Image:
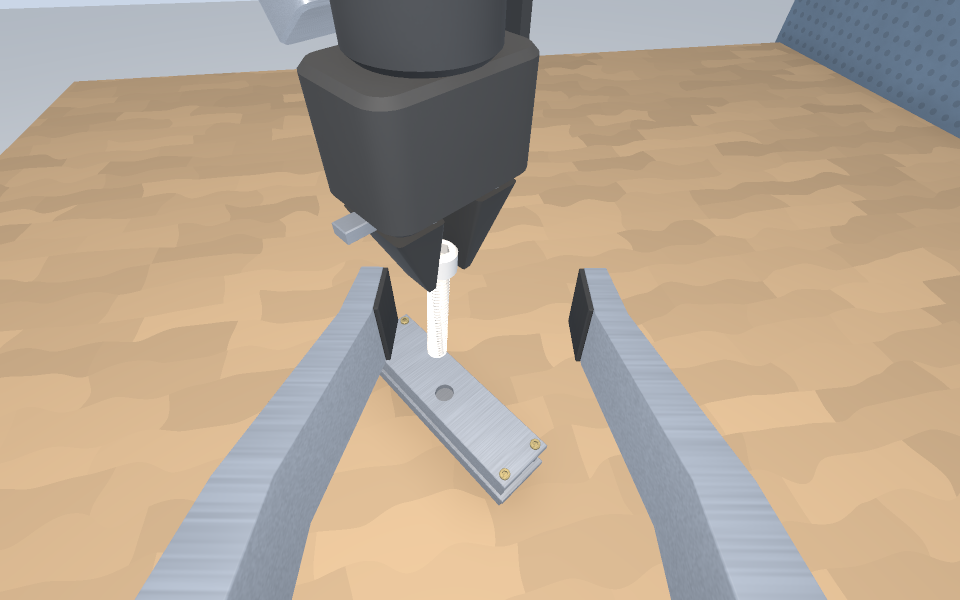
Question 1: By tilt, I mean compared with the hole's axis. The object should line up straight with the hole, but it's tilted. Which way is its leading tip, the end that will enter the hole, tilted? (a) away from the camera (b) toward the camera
b

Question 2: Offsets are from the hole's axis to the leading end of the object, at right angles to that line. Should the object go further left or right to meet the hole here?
right

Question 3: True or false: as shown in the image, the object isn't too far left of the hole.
False

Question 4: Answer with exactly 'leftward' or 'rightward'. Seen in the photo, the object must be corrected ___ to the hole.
rightward

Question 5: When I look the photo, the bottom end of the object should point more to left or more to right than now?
right

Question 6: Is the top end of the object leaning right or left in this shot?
Right.

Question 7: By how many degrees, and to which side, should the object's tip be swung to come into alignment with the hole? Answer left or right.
4.1 degrees, right

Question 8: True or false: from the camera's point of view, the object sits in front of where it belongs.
False

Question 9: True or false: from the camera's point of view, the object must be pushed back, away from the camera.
False

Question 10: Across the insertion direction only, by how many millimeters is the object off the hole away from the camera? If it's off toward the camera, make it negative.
+3 mm
